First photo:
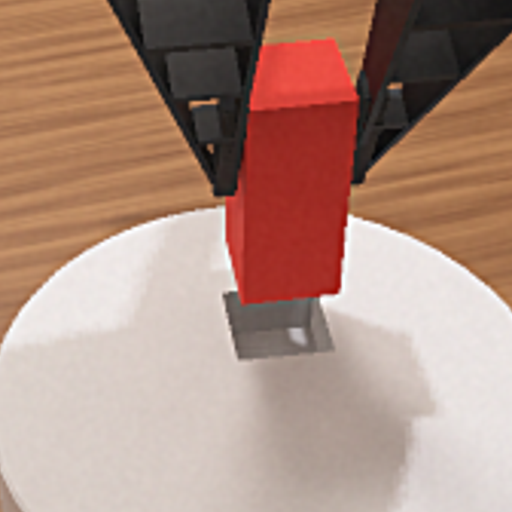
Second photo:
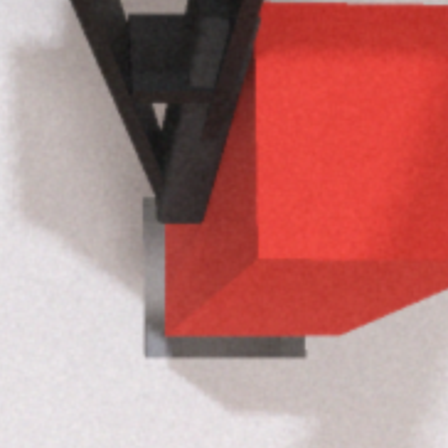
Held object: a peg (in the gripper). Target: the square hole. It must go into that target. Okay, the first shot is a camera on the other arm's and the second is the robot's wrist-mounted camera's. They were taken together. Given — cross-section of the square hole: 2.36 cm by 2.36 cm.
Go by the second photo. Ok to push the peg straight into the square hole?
Yes. It's lined up and straight, so push it straight in.
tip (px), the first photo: (281,266)
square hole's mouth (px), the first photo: (277,321)
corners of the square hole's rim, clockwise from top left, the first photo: (221,292), (314,283), (335,351), (237,361)
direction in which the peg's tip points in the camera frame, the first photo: [0.05, 0.72, 0.69]
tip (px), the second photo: (251,249)
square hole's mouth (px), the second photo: (224,277)
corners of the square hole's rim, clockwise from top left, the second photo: (142,197), (302,198), (306,358), (144,358)
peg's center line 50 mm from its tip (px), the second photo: (372,141)
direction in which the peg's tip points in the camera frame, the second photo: [-0.05, 0.06, 1.00]
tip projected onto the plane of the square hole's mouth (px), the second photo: (224,275)
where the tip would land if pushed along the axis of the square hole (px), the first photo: (277,321)
